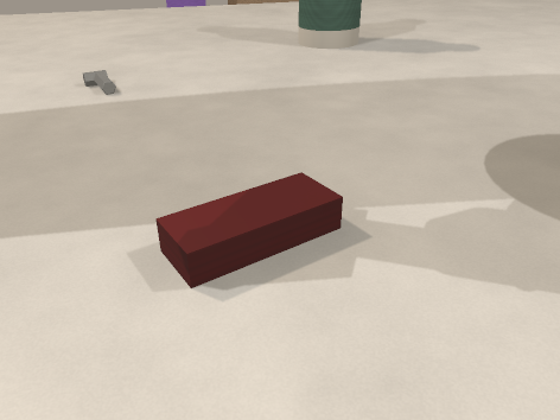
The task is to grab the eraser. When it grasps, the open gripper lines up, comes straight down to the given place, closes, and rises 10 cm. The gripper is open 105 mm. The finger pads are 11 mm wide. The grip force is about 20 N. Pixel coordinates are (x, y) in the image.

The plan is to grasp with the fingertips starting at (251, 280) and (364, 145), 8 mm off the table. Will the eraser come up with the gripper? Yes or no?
No
